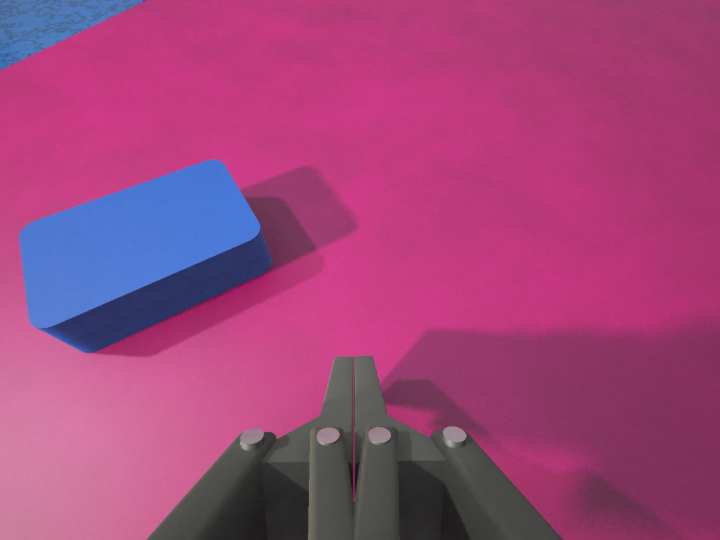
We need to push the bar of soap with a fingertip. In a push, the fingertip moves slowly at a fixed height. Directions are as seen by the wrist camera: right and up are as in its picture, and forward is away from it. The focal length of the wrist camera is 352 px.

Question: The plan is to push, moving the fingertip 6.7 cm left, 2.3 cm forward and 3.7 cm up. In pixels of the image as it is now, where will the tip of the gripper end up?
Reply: [178, 267]

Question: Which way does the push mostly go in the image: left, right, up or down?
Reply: left

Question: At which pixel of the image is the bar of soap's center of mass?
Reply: [156, 248]

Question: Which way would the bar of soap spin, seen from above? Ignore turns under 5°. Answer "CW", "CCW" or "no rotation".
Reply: no rotation
